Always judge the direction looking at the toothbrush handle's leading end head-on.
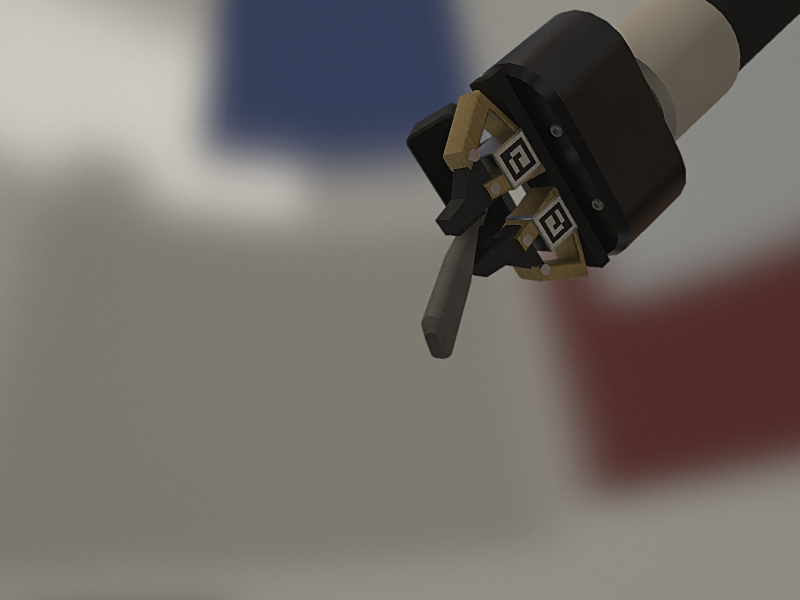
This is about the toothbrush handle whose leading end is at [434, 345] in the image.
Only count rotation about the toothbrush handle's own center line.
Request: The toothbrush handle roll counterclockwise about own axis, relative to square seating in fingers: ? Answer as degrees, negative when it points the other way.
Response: -16
